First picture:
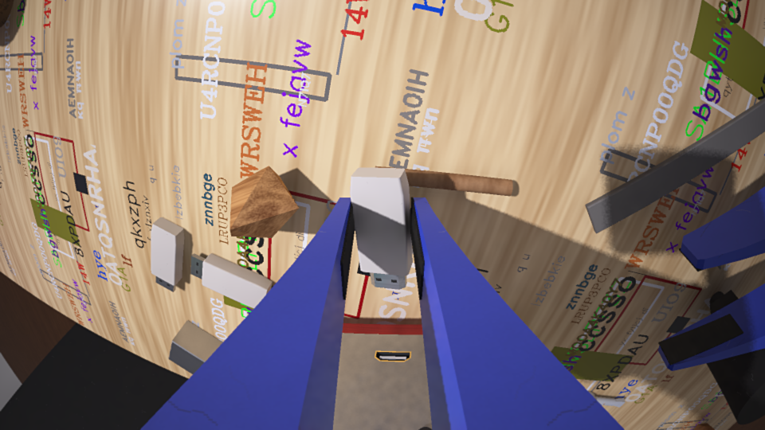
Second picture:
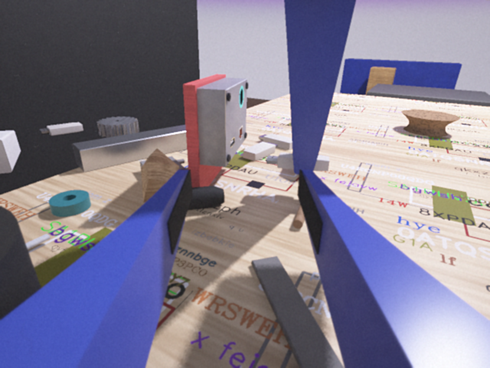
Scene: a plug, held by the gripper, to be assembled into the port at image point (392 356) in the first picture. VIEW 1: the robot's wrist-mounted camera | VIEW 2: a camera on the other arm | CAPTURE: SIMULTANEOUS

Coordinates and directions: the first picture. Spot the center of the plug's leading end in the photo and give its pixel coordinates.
(388, 285)

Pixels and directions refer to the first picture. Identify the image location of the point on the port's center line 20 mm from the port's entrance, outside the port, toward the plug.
(388, 322)

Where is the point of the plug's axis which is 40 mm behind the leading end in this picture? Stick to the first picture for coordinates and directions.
(380, 193)

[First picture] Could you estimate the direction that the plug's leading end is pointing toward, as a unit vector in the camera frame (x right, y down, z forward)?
[0.08, 0.88, 0.47]

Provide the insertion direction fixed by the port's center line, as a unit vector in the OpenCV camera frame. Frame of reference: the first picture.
[0.10, 0.89, 0.44]

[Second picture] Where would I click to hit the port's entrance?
(232, 142)

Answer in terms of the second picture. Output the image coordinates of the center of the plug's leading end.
(267, 159)

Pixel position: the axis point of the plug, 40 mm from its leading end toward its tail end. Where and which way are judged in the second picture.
(318, 162)

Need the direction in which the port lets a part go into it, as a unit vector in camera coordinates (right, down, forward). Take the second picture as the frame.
[-0.98, -0.11, 0.17]

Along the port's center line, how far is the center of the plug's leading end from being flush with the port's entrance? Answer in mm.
29 mm

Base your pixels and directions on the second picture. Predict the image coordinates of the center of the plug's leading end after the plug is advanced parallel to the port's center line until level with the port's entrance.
(232, 155)

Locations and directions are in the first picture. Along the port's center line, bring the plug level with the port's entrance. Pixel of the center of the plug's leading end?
(394, 336)

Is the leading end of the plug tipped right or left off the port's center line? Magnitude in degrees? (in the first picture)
left, 1 deg

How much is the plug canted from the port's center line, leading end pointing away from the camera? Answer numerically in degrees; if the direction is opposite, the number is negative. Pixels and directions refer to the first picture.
2

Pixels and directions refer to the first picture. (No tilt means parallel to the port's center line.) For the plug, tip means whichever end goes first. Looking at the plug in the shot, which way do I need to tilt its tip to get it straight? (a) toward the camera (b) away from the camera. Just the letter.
a

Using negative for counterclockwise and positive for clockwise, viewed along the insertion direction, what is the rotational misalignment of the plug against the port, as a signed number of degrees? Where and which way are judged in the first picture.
+8°

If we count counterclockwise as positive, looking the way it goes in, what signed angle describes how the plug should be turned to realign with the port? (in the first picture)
8°

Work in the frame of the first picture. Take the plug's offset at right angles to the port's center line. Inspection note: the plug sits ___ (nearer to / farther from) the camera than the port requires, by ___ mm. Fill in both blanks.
Farther from, 12 mm
